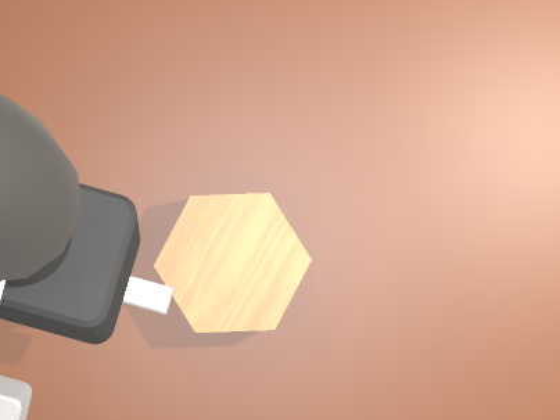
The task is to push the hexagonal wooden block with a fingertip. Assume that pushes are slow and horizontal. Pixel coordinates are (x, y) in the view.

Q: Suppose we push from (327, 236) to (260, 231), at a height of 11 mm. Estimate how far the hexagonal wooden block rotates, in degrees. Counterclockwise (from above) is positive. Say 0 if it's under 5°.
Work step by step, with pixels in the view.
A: In the view, it goes mostly left.
The center of mass is at (233, 261).
The push's line passes above the center of mass.
Pushing left, above the center of mass, turns it counterclockwise.
Answer: 16
